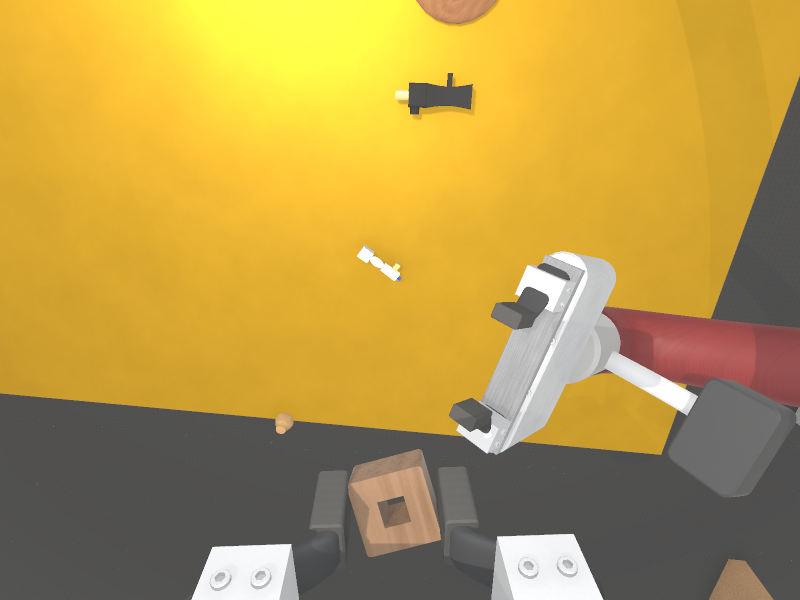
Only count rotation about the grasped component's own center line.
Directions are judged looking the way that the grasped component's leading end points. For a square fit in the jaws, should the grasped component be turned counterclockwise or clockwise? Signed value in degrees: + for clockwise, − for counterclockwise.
+15
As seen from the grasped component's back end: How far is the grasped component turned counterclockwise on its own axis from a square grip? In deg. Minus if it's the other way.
+15
